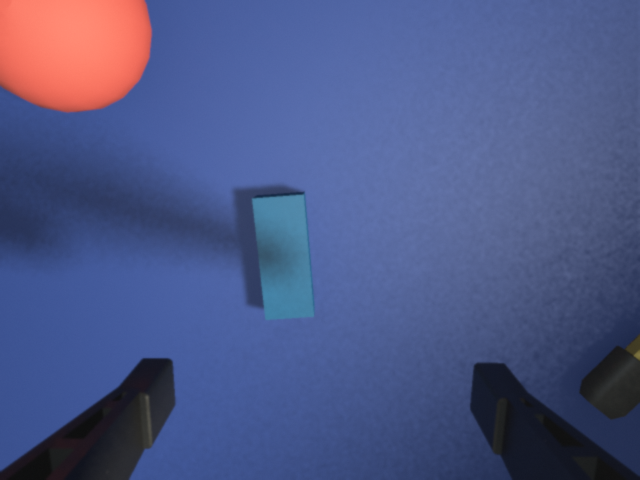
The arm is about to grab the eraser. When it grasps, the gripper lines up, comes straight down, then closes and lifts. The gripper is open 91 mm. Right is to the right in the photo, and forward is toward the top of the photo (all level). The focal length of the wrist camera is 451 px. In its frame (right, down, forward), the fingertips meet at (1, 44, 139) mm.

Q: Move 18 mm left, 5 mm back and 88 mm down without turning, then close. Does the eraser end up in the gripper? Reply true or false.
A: true
